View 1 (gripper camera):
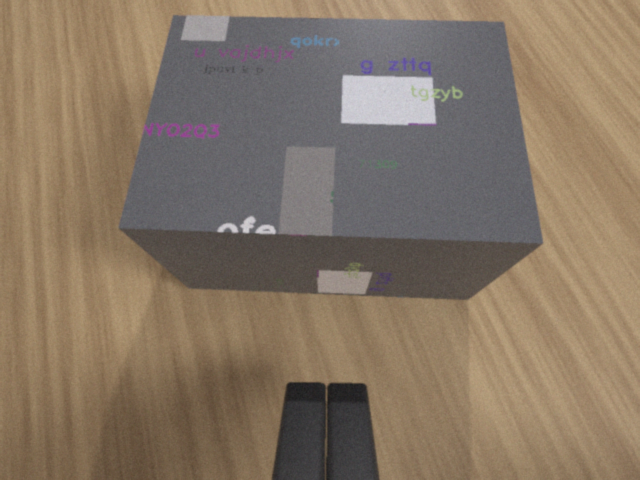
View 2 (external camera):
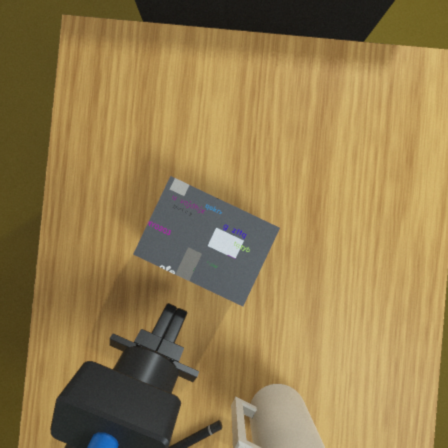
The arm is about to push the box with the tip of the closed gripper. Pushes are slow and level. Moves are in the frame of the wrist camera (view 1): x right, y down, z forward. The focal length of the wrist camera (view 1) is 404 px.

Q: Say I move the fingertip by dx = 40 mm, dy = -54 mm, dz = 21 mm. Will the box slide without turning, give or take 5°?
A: No.

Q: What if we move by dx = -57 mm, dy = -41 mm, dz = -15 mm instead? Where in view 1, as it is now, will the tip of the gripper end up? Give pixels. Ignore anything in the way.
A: (134, 276)

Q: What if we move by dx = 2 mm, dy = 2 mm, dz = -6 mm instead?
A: (331, 409)

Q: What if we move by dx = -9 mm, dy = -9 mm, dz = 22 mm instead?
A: (303, 350)

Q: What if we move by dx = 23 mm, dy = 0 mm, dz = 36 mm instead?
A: (380, 362)
